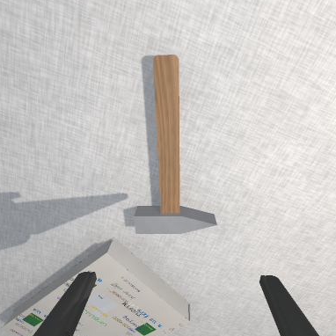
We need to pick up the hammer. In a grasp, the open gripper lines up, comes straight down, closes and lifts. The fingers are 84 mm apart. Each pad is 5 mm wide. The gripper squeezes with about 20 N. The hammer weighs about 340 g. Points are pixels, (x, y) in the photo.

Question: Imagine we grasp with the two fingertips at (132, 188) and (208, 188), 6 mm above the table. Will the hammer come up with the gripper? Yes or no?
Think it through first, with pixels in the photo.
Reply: Way in: clear.
The fingers overlap it by 12 mm from their tips.
Width at the pads: 20 mm
Once gripped, the pads press on it head-on.
Weight: about 340 g
Center of mass: (168, 213), 28 mm horizontally from the middle of where it's gripped
The pads can hold that.
Answer: Yes
